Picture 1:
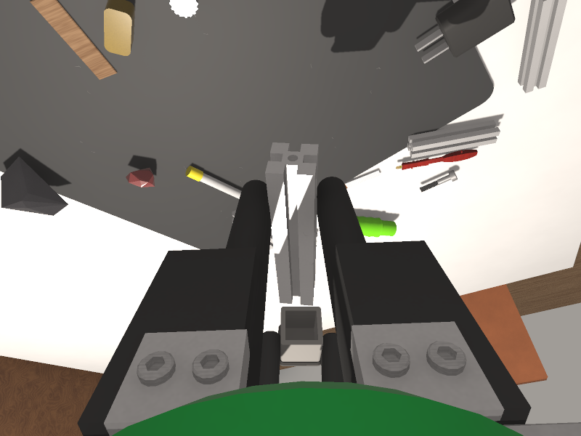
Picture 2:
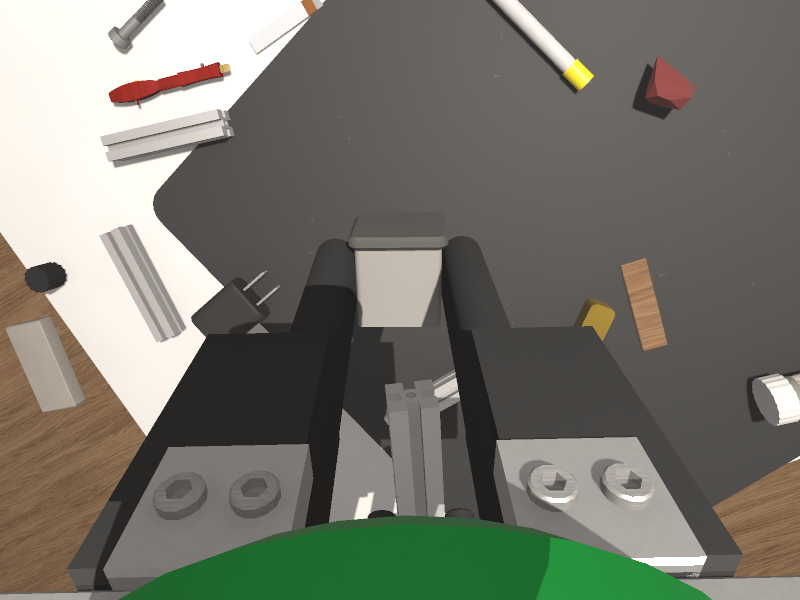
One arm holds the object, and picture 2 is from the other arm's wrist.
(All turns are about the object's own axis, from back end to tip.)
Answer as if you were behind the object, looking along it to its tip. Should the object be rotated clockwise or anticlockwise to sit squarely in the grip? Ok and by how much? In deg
Anticlockwise, 8 degrees
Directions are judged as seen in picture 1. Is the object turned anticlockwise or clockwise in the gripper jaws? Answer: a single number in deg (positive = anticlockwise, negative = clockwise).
-8
